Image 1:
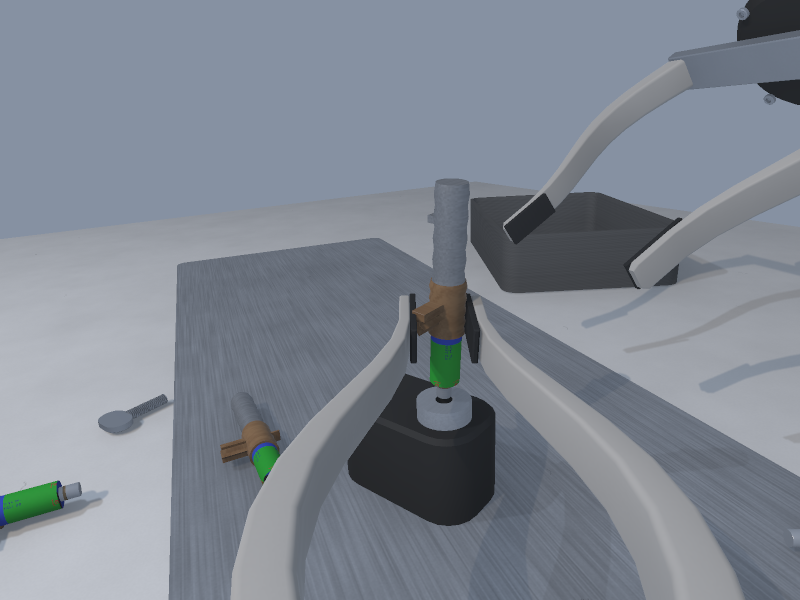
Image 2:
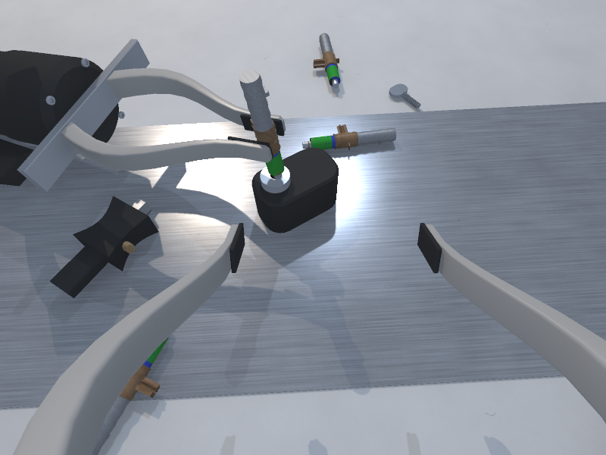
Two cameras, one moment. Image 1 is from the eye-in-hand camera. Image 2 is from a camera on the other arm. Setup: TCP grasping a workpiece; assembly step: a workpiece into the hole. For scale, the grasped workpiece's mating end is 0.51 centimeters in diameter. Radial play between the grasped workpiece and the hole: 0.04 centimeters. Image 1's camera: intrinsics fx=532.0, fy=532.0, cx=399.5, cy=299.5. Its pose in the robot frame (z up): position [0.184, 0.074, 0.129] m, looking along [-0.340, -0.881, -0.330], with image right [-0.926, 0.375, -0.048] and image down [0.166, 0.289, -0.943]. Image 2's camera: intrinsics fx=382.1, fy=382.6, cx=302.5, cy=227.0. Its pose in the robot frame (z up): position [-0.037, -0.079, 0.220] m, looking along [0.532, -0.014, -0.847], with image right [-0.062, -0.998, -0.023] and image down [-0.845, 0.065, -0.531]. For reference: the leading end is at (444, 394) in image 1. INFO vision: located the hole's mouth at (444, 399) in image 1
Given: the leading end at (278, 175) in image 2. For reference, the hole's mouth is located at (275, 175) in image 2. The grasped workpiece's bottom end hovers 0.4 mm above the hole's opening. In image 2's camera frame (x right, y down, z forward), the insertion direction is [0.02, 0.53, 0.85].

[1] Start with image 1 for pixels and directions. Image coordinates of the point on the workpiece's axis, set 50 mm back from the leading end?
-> (449, 254)

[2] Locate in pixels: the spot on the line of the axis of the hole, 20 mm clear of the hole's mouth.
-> (442, 344)

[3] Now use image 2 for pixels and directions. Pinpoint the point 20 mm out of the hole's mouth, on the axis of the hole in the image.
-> (272, 152)

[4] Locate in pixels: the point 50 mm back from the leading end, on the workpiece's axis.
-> (260, 112)

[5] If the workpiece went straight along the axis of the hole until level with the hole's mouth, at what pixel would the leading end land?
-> (278, 176)

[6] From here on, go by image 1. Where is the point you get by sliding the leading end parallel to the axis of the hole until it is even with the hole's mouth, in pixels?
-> (444, 395)

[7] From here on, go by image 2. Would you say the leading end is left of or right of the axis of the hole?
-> right

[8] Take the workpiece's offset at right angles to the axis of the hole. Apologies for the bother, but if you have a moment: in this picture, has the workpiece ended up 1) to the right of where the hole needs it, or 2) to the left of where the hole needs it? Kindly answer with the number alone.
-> 1

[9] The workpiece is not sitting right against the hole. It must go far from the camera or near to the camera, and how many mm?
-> Far from the camera, by 1.1 mm.

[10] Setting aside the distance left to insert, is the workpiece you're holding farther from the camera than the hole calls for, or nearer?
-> Nearer

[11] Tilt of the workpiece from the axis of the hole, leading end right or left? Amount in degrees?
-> right, 6.0°

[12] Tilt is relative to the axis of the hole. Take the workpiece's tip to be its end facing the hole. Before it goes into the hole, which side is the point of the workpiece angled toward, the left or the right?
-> It's angled toward the right.

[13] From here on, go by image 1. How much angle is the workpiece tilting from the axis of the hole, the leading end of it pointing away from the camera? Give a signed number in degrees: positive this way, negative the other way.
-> 5.3

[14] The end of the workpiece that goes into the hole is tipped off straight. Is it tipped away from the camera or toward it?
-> away
